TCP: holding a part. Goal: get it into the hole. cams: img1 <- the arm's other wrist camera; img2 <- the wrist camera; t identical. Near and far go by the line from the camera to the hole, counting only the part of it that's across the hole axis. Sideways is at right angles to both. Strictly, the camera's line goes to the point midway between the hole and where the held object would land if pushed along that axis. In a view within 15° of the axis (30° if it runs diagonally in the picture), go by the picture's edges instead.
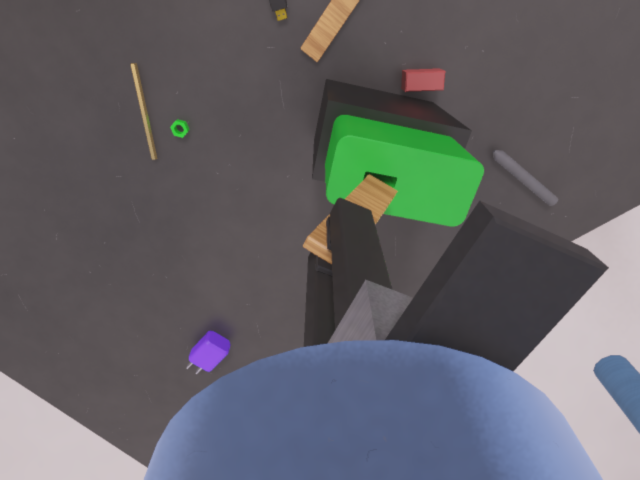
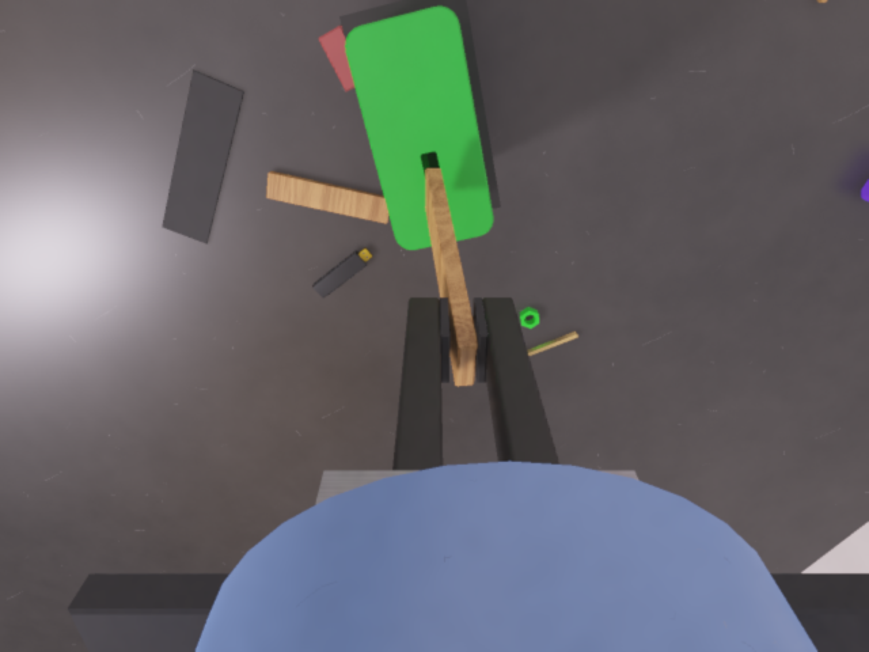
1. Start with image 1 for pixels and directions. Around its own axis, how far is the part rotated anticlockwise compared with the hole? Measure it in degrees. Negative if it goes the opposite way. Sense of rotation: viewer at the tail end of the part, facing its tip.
-12.5

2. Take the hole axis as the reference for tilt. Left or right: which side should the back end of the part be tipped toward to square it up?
Right

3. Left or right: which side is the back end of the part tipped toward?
Left

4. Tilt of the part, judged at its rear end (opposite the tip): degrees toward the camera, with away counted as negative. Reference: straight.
11.0°

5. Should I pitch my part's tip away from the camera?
No.

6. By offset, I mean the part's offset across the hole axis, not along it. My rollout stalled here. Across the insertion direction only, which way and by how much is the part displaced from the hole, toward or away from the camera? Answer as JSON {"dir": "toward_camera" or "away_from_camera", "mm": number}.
{"dir": "toward_camera", "mm": 1.1}

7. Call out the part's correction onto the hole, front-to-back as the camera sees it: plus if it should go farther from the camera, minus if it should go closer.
+1.1 mm
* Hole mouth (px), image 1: (380, 179)
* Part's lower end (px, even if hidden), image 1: (381, 186)
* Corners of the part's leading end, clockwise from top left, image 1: (369, 175), (396, 191), (392, 197), (366, 181)
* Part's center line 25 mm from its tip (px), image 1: (368, 202)
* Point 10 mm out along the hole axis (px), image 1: (382, 186)
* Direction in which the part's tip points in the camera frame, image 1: [0.37, -0.41, 0.84]
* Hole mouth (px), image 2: (433, 176)
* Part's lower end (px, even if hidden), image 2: (432, 188)
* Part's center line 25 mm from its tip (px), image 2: (441, 232)
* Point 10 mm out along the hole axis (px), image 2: (433, 183)
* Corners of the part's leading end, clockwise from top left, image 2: (427, 169), (438, 168), (437, 205), (426, 206)
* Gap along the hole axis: 12.0 mm
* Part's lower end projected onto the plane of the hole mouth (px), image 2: (432, 179)
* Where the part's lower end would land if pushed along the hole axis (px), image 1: (378, 178)

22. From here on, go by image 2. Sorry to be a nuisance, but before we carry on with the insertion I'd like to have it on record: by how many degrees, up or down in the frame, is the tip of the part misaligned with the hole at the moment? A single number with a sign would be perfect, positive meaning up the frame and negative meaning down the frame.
+20.7°
